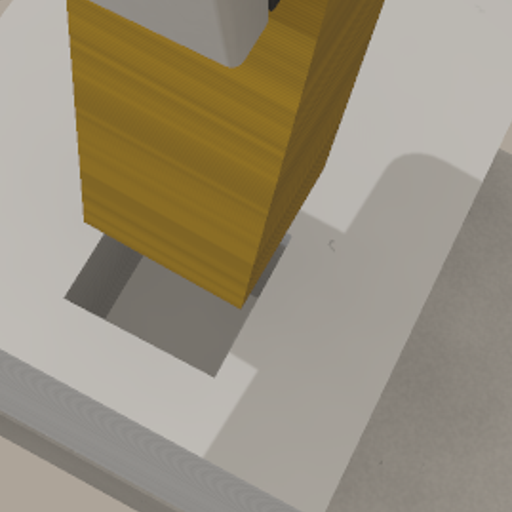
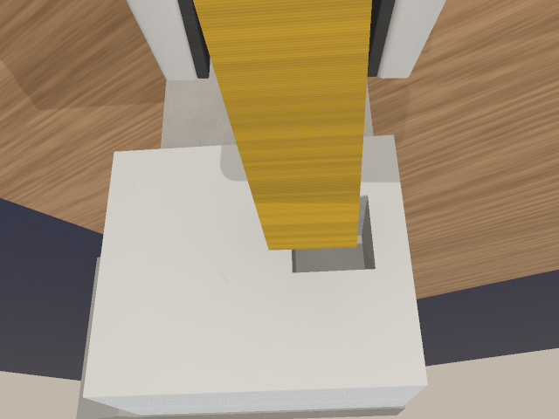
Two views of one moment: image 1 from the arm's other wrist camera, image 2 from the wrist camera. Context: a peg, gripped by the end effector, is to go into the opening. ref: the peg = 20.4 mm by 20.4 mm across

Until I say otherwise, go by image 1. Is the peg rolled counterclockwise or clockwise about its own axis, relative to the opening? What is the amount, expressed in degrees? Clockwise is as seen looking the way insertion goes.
1° clockwise
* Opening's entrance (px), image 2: (331, 232)
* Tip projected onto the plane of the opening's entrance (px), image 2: (312, 231)
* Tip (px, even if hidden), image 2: (311, 211)
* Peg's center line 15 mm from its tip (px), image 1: (215, 140)
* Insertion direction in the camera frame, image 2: [0.07, 0.44, 0.90]
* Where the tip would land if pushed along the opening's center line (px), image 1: (202, 237)

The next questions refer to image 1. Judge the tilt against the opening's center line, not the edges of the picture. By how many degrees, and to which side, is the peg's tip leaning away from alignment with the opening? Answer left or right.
2 degrees, left
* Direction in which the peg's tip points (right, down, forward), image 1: [-0.10, 0.42, 0.90]
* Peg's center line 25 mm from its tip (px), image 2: (305, 156)
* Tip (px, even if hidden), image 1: (205, 199)
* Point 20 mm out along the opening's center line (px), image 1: (181, 201)

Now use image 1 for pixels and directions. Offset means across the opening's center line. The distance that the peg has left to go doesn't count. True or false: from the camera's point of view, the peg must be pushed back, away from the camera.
False

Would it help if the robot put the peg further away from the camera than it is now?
No
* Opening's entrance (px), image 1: (180, 266)
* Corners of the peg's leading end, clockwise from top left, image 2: (275, 181), (347, 178), (351, 244), (274, 247)
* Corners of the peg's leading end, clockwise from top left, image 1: (178, 105), (308, 176), (235, 299), (98, 222)
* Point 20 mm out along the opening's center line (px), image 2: (331, 198)

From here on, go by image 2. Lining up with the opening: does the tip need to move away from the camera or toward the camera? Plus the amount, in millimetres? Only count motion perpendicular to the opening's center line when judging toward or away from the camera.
0.5 mm toward
